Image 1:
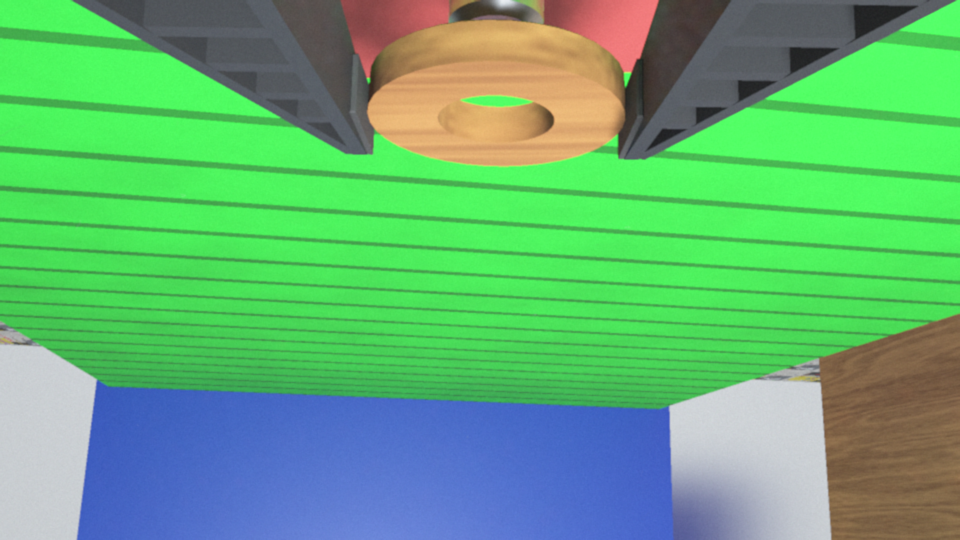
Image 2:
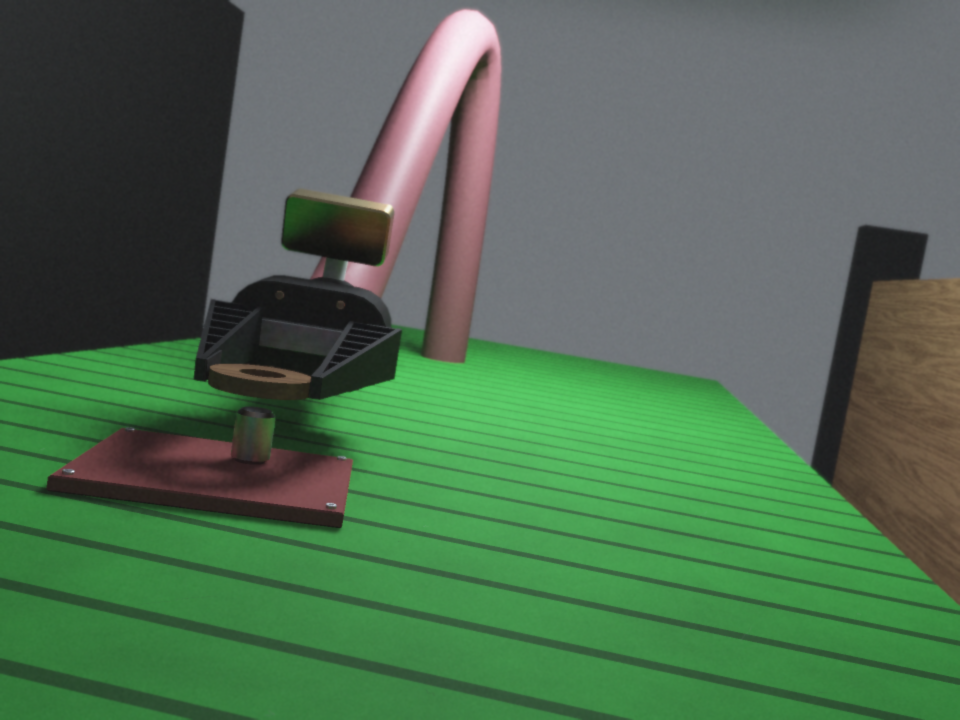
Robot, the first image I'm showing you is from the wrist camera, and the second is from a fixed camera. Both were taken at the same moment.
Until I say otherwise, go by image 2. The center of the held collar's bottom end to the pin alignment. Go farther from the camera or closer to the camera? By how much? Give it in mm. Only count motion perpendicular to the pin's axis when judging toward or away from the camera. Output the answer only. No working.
farther, 0.5 mm
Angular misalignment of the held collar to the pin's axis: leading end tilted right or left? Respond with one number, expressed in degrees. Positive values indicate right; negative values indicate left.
0
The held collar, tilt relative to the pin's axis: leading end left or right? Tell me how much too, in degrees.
0°
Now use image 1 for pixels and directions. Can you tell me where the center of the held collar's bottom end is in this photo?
(497,82)
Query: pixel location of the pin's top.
(495,34)
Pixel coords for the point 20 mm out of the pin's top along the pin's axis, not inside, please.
(493,136)
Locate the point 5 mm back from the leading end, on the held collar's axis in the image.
(496,108)
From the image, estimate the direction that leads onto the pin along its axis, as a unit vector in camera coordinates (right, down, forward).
[0.02, -0.97, 0.25]
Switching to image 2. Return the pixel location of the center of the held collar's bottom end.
(260,389)
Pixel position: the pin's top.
(256,409)
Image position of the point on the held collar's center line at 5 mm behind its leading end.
(261,378)
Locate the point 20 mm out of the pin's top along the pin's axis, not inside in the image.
(262,366)
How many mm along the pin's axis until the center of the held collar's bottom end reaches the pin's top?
9.5 mm
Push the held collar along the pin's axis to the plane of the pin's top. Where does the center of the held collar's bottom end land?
(257,410)
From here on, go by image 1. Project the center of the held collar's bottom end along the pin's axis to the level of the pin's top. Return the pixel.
(497,35)
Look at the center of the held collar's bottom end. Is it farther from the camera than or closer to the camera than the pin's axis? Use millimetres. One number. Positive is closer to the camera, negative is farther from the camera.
-0.4
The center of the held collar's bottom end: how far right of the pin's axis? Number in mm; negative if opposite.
+0.4
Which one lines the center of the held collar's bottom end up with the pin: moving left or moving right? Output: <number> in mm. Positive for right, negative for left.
-0.4
